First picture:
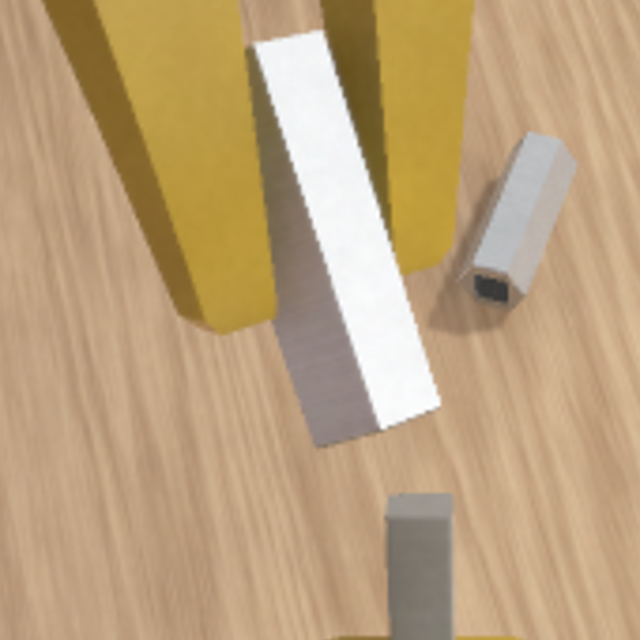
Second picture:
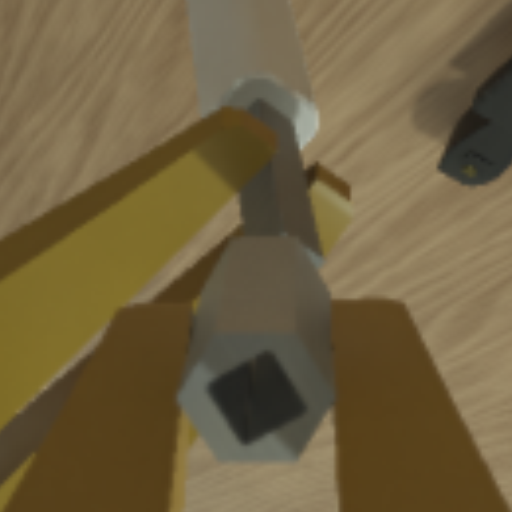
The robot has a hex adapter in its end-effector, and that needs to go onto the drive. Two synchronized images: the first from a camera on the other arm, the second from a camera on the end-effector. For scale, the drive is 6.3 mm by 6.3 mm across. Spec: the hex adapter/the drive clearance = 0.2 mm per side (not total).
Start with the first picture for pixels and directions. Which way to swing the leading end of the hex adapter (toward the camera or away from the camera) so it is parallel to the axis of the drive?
away

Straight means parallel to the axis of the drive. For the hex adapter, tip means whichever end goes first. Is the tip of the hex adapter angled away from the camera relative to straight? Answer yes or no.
no

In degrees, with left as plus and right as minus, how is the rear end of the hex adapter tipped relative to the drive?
+16°

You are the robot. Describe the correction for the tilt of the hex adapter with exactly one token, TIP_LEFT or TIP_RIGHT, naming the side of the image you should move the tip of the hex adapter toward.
TIP_LEFT

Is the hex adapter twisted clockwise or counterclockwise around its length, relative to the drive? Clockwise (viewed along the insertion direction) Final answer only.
clockwise

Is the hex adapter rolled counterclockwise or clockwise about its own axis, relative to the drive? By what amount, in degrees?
clockwise, 20 degrees

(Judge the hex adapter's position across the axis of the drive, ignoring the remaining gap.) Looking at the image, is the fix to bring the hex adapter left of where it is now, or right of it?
The fix is to bring it right.
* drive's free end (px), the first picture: (419, 505)
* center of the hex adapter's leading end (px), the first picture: (376, 426)
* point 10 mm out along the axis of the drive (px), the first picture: (416, 402)
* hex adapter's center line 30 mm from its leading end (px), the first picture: (265, 93)
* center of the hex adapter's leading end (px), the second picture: (265, 290)
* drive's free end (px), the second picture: (286, 265)
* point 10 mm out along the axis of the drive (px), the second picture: (296, 318)
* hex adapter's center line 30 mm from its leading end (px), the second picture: (257, 386)
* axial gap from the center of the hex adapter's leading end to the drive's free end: 7.9 mm
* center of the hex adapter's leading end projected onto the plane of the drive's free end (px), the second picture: (259, 250)
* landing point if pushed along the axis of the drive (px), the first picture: (379, 506)

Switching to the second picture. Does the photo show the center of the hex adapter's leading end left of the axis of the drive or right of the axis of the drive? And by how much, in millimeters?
left, 2.7 mm

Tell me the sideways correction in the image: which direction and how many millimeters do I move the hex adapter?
Right, 2.7 mm
